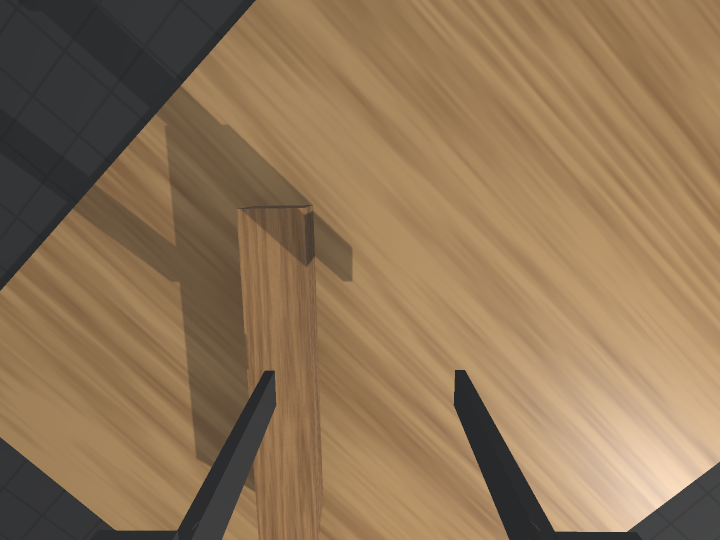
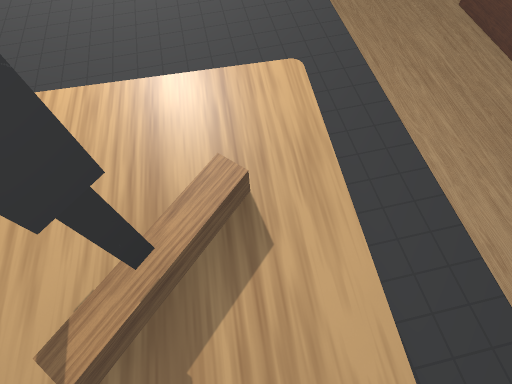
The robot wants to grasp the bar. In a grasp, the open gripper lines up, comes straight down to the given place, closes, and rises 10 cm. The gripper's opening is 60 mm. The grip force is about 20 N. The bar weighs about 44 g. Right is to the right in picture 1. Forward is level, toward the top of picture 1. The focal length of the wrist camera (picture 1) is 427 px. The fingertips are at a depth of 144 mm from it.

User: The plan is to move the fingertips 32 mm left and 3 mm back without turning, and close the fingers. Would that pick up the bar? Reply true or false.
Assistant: false
